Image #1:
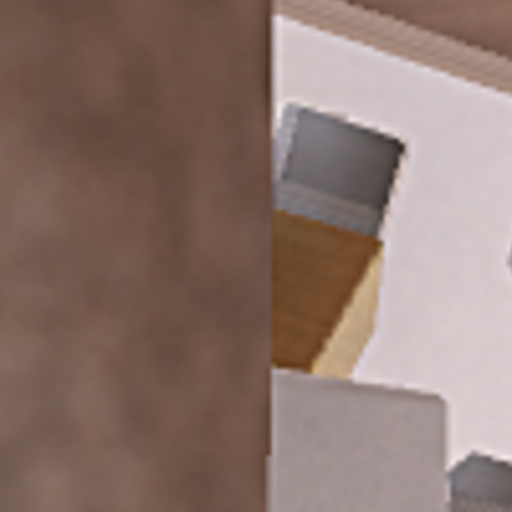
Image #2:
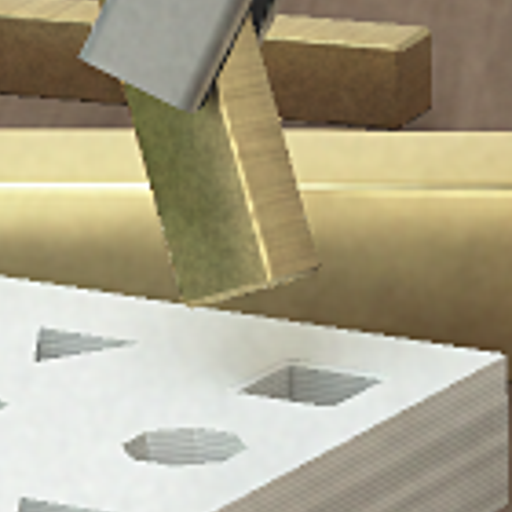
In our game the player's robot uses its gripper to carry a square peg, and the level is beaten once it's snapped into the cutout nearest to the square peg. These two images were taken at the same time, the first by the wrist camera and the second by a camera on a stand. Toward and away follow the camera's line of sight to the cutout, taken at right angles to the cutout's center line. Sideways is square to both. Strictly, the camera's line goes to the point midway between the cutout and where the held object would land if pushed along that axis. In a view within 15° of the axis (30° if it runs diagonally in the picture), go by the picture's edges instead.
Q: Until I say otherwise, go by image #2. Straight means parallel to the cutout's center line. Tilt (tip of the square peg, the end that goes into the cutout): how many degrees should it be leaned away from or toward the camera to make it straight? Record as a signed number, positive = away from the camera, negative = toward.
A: 17°
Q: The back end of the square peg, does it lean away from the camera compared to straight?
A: Yes
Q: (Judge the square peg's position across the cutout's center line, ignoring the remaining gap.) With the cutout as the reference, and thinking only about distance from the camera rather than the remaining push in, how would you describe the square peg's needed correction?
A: Closer to the camera
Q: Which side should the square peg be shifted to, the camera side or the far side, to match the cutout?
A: The camera side, 1 mm.
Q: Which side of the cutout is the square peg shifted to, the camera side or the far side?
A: The far side, 1 mm.
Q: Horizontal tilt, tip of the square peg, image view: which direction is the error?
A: Right
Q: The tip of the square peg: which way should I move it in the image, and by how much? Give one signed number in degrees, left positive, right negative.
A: 15°
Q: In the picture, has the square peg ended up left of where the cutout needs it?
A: Yes
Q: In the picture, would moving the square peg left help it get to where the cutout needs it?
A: No
